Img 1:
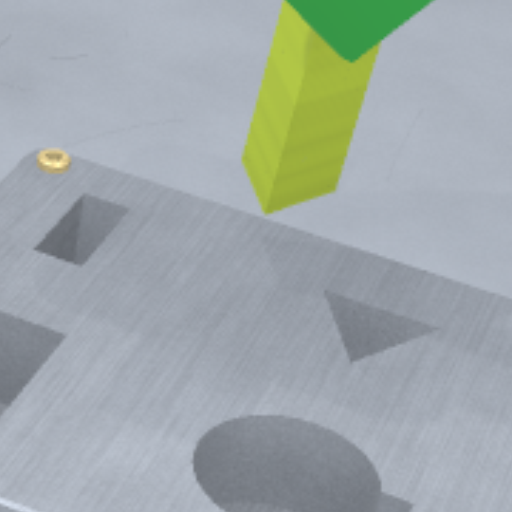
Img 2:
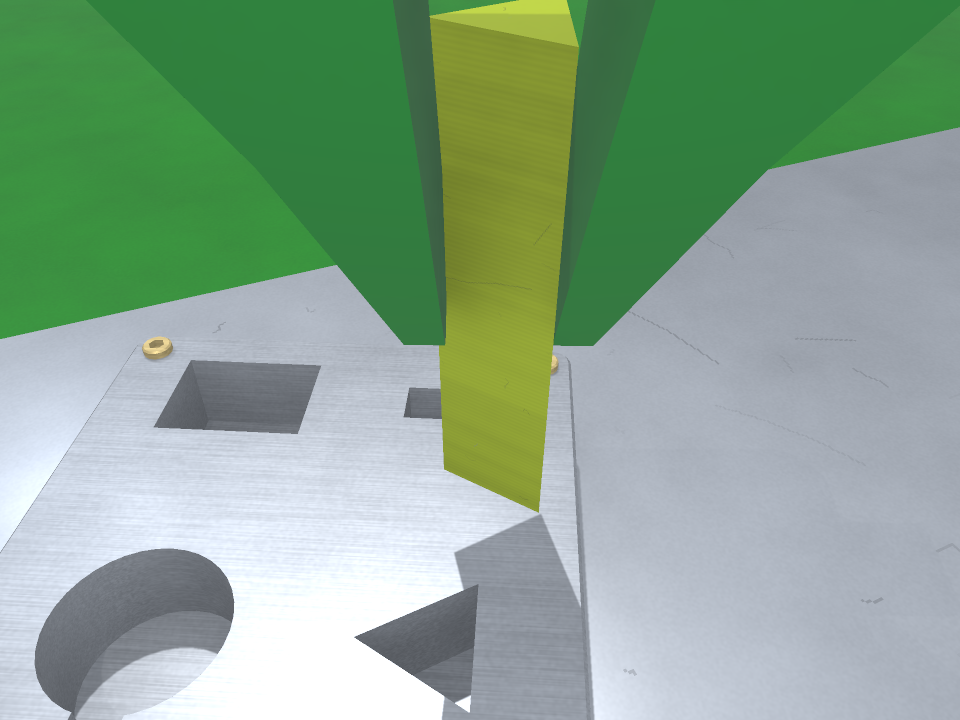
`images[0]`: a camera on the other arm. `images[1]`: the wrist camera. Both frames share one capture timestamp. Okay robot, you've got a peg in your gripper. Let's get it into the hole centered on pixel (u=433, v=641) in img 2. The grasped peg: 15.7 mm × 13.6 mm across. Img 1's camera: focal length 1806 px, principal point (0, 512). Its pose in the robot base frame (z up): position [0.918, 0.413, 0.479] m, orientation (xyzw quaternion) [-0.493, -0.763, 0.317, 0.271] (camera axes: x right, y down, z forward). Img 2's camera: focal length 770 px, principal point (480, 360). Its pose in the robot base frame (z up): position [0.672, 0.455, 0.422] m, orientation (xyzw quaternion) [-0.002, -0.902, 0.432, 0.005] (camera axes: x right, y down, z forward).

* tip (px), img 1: (280, 188)
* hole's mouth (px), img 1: (371, 326)
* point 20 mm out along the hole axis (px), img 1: (403, 215)
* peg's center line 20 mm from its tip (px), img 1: (312, 73)
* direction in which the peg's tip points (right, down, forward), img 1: [-0.14, 0.74, 0.66]
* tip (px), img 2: (505, 469)
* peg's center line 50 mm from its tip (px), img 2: (517, 157)
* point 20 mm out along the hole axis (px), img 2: (428, 551)
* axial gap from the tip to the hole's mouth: 12.9 mm
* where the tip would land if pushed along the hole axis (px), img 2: (503, 525)
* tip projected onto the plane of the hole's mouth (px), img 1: (264, 258)
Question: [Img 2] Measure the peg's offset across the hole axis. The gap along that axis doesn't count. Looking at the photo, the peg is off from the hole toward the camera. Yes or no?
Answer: No
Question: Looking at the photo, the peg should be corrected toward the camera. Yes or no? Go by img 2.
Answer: Yes
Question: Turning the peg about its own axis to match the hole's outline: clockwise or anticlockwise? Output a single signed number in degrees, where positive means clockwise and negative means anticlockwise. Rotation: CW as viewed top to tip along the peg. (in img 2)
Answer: 3.0
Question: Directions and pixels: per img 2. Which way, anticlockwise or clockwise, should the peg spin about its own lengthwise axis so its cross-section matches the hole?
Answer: clockwise
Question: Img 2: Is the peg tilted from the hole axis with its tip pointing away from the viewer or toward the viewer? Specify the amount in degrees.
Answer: away, 2.4°
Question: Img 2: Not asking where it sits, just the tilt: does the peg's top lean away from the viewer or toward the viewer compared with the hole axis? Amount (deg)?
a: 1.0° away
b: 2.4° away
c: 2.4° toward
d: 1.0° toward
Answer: c
